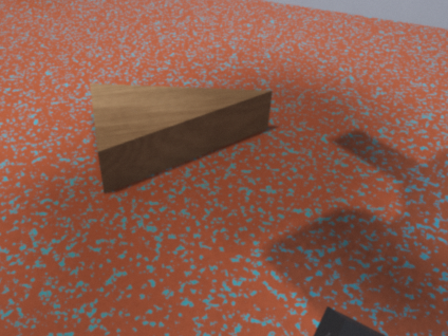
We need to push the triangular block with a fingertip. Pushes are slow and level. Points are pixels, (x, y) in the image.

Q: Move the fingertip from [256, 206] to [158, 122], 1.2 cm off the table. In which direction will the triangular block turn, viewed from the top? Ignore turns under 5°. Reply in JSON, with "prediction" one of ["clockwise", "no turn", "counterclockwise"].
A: {"prediction": "no turn"}
